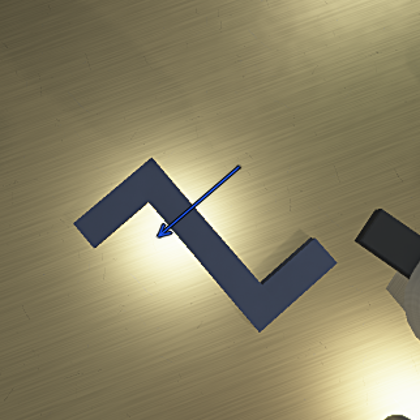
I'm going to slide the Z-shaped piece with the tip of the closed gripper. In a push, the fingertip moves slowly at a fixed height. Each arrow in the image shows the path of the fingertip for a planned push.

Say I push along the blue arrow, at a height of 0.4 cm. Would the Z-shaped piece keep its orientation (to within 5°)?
No
